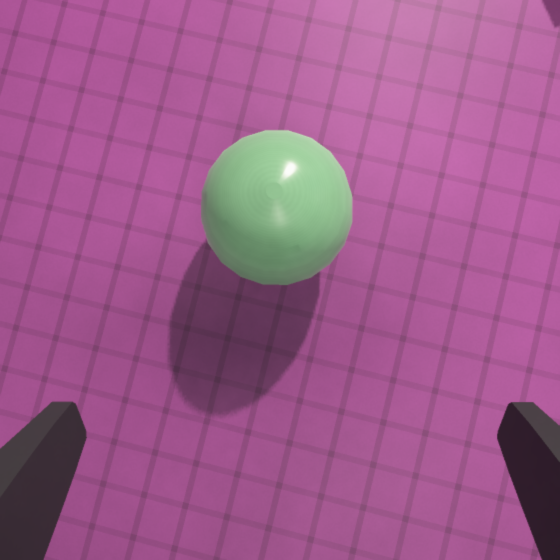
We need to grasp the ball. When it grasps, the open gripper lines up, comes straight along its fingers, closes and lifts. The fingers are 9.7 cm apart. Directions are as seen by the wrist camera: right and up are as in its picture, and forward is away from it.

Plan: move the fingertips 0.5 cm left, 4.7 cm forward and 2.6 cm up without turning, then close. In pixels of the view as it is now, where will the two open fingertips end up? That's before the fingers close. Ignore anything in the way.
[130, 297] and [415, 295]

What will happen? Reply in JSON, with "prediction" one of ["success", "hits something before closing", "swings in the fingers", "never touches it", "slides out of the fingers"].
{"prediction": "never touches it"}

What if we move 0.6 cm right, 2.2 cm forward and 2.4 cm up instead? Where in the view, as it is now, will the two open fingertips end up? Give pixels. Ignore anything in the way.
[138, 309] and [482, 307]

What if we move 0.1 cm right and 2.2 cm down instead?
[86, 510] and [508, 512]
